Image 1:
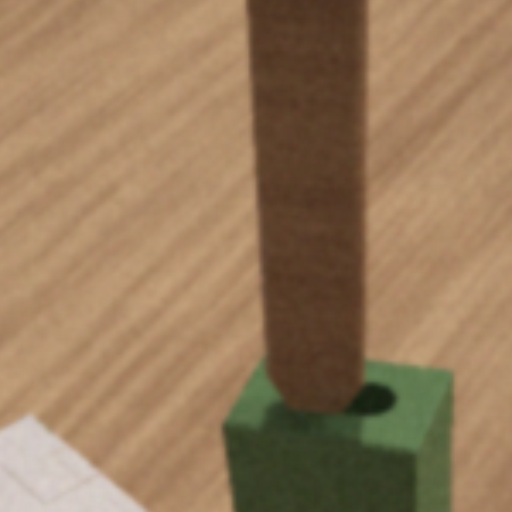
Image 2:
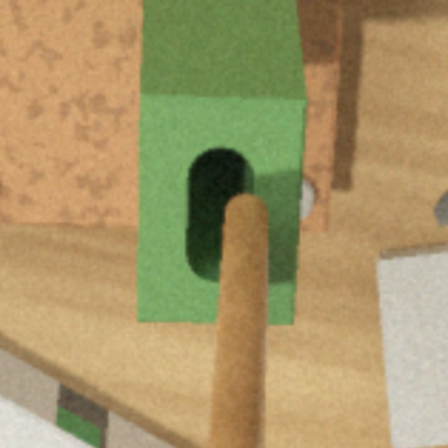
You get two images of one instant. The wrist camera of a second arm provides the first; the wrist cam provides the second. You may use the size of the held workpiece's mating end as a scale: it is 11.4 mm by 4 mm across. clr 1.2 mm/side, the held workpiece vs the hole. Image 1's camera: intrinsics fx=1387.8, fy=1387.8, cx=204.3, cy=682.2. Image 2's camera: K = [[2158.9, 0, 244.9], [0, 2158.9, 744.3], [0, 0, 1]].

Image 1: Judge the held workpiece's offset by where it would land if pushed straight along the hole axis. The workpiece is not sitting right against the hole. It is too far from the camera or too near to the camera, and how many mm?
Too near to the camera, by 2.0 mm.

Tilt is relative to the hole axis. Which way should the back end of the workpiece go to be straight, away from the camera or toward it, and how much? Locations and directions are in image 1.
Toward the camera, 2 degrees.

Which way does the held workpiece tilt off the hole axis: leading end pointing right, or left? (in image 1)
Left

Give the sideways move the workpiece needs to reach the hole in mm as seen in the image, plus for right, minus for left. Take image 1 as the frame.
+2.6 mm

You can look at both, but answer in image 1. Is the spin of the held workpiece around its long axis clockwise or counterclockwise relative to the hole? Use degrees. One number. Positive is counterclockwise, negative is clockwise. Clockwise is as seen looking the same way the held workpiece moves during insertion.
3

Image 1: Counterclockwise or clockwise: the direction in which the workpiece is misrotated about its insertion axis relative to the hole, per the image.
counterclockwise
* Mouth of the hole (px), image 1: (338, 395)
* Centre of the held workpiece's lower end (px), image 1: (315, 405)
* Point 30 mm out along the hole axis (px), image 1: (323, 146)
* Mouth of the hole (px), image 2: (219, 216)
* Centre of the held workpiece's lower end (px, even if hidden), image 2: (248, 235)
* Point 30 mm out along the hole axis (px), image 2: (224, 367)
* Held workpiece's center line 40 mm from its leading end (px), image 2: (237, 435)
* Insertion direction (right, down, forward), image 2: [-0.02, -0.62, 0.79]
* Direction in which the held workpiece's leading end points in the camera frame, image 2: [0.02, -0.59, 0.80]
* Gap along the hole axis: 0.3 mm
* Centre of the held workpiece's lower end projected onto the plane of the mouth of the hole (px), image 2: (248, 233)
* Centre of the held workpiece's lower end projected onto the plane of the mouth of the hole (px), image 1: (316, 407)
